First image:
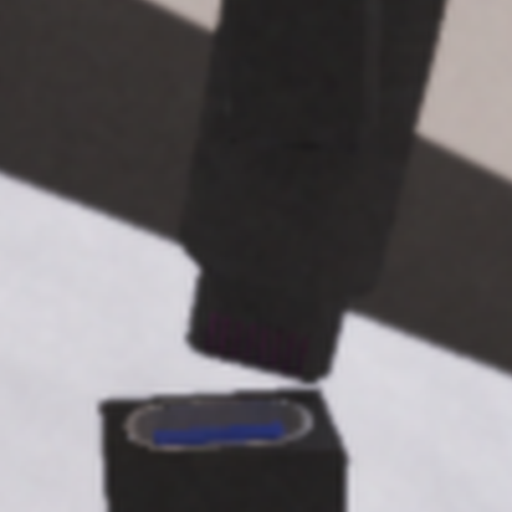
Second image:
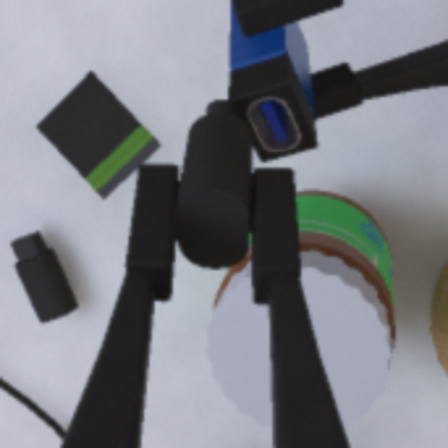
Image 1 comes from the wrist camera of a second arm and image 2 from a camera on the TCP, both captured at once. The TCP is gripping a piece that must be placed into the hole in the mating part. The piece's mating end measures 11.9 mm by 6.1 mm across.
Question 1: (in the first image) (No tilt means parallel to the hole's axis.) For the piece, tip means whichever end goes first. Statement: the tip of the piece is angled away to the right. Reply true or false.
false
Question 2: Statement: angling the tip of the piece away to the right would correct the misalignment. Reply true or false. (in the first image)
true
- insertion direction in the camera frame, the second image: [0.03, -0.67, 0.75]
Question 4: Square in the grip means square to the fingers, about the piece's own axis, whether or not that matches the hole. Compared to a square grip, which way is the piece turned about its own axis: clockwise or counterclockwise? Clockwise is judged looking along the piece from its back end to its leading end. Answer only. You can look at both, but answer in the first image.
counterclockwise
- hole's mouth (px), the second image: (274, 125)
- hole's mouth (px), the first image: (219, 422)
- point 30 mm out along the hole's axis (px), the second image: (279, 251)
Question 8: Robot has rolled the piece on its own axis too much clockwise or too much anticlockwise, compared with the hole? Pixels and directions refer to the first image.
clockwise
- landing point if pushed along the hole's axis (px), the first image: (258, 370)
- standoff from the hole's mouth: 1.2 mm
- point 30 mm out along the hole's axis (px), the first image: (212, 0)
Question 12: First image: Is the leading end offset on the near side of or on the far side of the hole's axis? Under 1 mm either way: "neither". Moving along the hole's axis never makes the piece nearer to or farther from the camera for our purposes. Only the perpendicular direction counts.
far side
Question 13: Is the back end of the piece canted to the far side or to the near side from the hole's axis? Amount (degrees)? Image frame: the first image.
near side, 1 degree
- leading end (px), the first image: (258, 356)
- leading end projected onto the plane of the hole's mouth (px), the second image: (223, 122)
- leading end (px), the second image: (223, 127)
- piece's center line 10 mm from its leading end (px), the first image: (283, 236)
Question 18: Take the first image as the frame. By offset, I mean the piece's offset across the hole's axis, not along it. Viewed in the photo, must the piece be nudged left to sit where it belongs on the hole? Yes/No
Yes
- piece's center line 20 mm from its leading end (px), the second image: (217, 189)
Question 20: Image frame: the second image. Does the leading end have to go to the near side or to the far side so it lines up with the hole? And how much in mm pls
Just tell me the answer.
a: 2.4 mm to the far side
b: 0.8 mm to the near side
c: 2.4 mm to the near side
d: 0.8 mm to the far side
d
